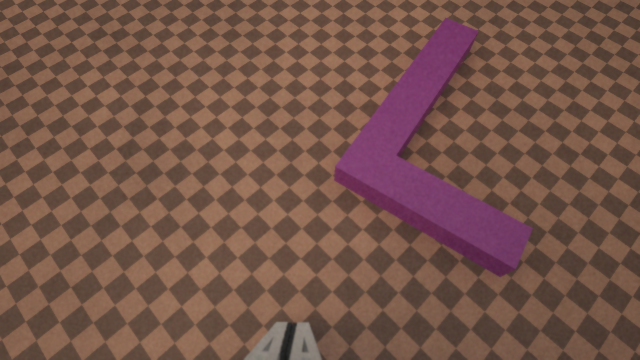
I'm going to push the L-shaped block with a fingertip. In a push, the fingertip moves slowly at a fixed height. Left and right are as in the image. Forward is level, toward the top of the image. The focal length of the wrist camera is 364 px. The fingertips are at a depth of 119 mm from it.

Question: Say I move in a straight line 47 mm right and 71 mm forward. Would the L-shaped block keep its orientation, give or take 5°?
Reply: Yes

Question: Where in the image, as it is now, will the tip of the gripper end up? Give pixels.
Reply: (412, 150)

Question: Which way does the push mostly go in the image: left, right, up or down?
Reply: up

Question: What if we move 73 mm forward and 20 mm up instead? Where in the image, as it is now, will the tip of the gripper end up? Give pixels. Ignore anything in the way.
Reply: (296, 117)
